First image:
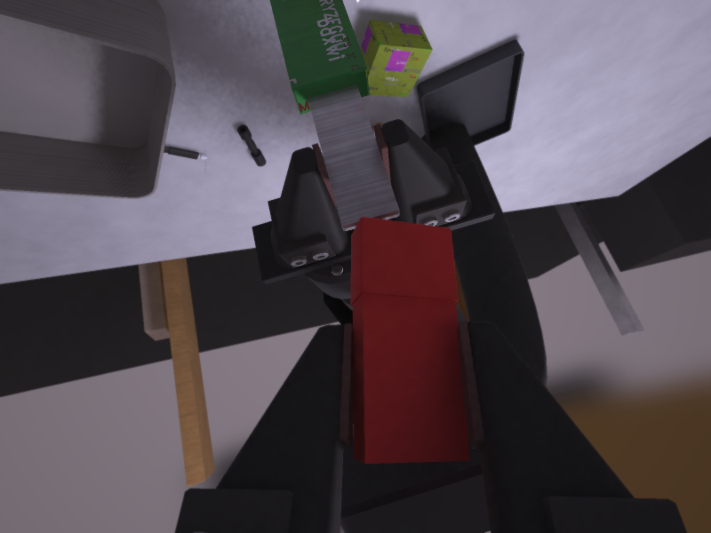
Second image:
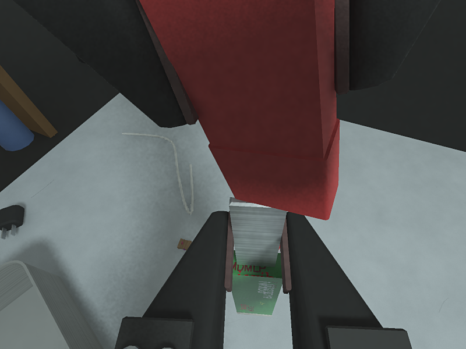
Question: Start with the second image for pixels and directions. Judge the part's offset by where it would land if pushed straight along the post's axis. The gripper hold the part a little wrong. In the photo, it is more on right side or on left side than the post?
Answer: Right side
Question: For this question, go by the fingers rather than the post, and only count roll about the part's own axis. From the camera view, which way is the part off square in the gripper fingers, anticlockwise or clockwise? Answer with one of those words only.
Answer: clockwise
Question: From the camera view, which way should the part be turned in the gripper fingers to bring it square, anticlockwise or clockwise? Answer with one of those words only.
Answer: anticlockwise
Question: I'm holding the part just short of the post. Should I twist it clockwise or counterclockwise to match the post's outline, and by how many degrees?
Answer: Counterclockwise, 20.8 degrees.
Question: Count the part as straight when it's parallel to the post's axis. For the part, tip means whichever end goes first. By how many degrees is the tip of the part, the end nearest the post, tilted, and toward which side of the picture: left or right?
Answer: 14.2° to the right
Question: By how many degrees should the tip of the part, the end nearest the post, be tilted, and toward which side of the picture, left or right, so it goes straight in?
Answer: 14.2° to the left
